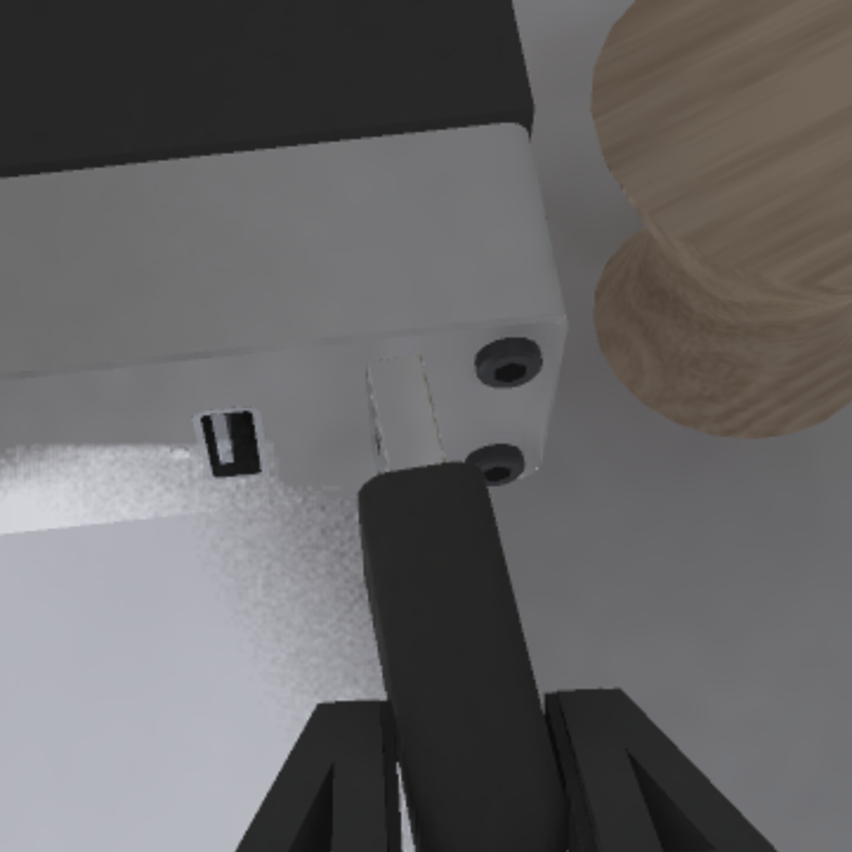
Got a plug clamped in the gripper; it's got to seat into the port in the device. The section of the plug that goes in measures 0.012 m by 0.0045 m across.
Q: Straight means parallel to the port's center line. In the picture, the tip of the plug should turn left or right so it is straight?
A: right
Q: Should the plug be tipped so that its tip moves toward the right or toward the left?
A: Its tip should move toward the right.
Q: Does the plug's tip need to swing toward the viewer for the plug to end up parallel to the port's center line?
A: yes
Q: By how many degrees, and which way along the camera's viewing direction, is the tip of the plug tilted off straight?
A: 6° away from the camera
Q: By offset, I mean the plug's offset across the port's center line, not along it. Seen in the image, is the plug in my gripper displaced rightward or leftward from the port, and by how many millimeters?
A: Rightward, 15.2 mm
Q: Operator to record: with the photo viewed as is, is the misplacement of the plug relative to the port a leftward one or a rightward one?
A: Rightward
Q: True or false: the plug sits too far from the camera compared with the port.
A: False
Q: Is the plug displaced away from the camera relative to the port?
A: No
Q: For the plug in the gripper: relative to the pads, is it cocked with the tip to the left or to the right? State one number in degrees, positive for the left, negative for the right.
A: 7
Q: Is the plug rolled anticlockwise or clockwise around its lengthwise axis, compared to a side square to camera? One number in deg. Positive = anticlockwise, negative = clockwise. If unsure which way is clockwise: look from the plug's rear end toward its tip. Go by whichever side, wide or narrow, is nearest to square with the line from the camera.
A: -6
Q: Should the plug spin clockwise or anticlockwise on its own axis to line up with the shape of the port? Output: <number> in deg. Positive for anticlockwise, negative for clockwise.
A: -1
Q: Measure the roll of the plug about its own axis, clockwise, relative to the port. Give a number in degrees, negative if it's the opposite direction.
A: -1
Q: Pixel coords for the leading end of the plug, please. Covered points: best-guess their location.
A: [395, 403]
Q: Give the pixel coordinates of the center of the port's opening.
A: [232, 445]
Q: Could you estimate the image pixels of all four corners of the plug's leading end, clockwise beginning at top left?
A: [364, 360], [421, 351], [423, 442], [371, 450]
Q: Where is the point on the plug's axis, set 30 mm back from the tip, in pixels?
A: [464, 729]
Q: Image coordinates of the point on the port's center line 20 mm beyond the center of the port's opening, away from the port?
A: [247, 626]
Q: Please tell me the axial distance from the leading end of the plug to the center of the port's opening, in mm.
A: 12.1 mm
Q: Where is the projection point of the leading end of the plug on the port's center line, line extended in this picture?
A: [241, 552]
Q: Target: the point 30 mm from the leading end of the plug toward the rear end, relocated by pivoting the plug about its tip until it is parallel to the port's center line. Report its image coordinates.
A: [444, 749]
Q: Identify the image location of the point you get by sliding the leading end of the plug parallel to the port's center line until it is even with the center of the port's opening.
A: [378, 283]
